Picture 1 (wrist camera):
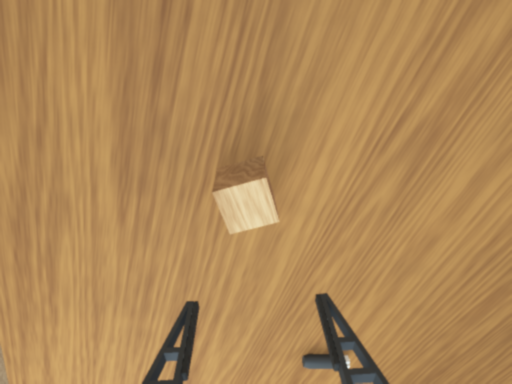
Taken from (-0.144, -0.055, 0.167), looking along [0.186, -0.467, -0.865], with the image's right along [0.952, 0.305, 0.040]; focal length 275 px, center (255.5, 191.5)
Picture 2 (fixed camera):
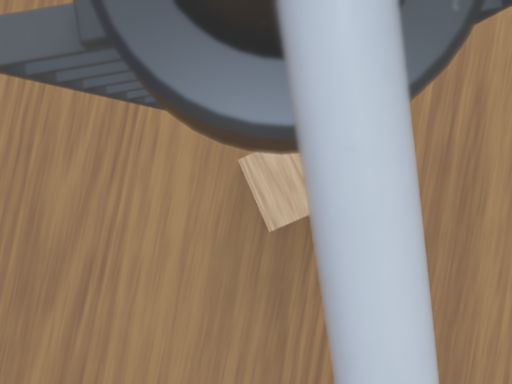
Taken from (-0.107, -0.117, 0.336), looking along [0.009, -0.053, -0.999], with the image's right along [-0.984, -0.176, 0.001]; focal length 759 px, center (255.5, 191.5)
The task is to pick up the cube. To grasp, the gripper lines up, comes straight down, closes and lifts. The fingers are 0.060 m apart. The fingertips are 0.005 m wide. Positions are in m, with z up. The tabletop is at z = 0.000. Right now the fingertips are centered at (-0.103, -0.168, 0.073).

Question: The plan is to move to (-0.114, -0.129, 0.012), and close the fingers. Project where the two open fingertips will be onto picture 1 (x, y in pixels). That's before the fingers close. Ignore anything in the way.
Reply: (209, 180) and (303, 175)

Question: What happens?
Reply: It's held firmly, and lifts cleanly.

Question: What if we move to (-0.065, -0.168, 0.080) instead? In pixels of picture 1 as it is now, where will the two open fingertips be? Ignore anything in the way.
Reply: (270, 329) and (385, 322)

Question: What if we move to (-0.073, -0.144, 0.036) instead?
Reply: (265, 237) and (362, 231)

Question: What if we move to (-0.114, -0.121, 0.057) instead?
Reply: (203, 208) and (327, 202)

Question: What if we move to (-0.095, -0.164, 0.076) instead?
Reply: (216, 306) and (335, 300)

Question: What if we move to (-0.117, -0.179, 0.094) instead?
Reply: (157, 353) and (288, 346)

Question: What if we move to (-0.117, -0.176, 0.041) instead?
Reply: (182, 264) and (279, 259)

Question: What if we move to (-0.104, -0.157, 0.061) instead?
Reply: (205, 271) and (318, 265)

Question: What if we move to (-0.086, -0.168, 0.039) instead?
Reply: (233, 263) and (327, 257)
